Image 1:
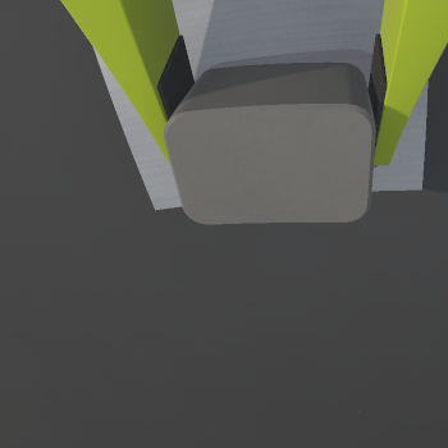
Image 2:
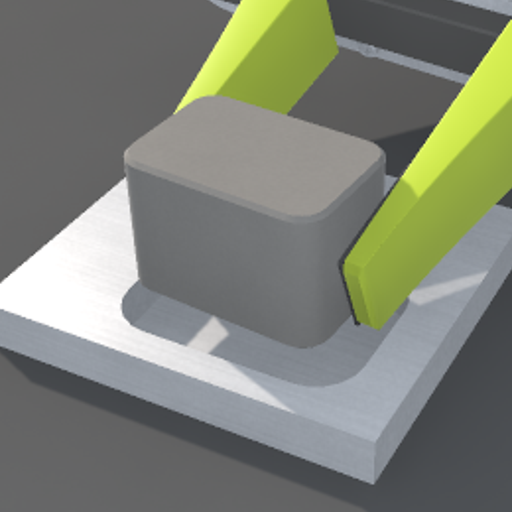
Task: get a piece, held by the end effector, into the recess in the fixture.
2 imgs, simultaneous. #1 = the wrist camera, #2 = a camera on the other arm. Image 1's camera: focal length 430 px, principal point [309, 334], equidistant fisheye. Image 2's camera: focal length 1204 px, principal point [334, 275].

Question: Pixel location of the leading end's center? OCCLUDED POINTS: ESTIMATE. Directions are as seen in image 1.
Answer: [282, 114]
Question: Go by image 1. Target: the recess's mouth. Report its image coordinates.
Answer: [294, 119]
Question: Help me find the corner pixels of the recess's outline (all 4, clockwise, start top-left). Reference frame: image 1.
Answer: [186, 69], [389, 47], [390, 172], [218, 184]
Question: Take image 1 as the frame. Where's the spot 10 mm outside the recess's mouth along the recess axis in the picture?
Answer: [291, 137]
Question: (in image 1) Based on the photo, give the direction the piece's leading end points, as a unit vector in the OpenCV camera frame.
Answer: [0.04, -0.80, 0.60]
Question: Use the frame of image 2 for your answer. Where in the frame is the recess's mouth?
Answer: [265, 299]
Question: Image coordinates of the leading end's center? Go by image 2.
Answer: [260, 279]
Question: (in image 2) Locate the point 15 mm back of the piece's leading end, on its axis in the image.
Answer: [256, 208]
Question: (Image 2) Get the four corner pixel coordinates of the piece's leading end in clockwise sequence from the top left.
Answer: [132, 282], [215, 213], [386, 275], [312, 355]
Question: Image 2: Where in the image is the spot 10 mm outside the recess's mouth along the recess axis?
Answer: [264, 253]
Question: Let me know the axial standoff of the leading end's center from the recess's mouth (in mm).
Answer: 1.9
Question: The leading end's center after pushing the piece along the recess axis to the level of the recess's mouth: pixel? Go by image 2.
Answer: [260, 287]
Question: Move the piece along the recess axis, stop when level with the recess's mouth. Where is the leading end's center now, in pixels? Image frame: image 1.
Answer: [282, 111]
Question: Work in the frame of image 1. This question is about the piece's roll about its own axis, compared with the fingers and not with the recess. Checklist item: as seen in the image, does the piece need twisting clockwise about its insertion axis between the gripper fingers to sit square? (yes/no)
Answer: Yes
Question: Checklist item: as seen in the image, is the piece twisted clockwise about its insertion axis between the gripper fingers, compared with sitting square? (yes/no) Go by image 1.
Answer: No
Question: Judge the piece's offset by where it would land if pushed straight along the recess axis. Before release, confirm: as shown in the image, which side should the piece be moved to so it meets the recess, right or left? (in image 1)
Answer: Right
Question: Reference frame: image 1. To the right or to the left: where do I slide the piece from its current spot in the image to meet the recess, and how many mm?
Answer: To the right, 3.1 mm
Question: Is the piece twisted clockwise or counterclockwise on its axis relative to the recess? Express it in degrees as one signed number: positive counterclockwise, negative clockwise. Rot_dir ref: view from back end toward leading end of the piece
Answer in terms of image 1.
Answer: -4
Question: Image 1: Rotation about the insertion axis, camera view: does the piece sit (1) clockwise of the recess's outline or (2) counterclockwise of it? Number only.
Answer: 1
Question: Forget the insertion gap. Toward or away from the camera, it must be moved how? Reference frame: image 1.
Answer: Away from the camera
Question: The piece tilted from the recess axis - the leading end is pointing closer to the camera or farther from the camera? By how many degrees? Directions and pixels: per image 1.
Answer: 0°
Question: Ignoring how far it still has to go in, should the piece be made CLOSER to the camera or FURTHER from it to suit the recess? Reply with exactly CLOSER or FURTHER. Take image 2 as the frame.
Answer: CLOSER
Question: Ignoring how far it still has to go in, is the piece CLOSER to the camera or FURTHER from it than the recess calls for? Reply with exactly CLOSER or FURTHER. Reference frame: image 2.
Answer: FURTHER
